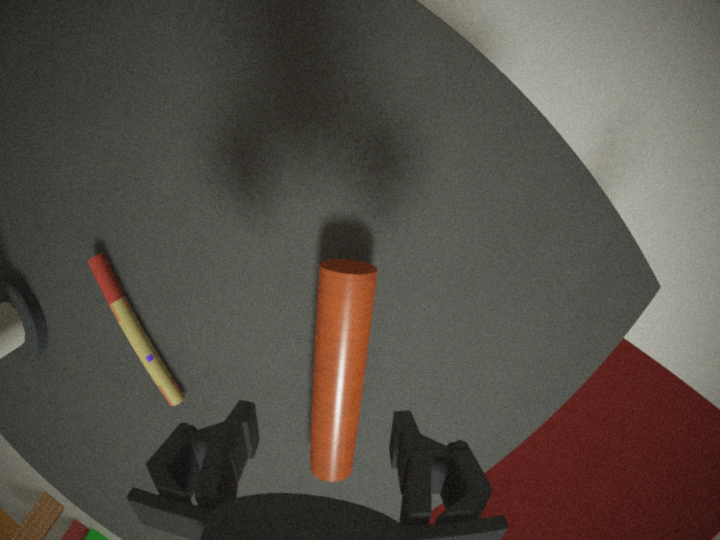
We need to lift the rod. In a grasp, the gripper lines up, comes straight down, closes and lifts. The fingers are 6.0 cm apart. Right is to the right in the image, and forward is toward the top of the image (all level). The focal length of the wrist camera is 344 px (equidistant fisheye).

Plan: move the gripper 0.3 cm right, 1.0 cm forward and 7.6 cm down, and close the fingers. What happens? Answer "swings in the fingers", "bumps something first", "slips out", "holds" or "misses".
slips out

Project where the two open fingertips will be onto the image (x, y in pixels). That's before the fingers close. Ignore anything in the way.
(290, 331) and (385, 336)

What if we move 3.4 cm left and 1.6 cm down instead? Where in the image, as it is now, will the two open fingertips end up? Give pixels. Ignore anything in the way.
(202, 395) and (317, 408)
